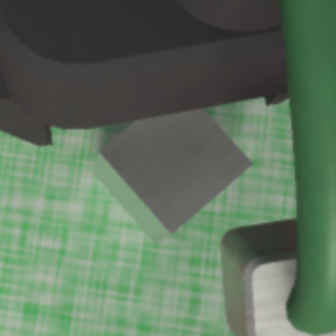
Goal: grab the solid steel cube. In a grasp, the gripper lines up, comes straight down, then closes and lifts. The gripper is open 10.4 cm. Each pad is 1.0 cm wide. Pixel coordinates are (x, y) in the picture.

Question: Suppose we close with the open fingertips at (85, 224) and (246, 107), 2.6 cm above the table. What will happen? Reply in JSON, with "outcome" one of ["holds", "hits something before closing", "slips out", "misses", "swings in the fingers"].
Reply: {"outcome": "holds"}
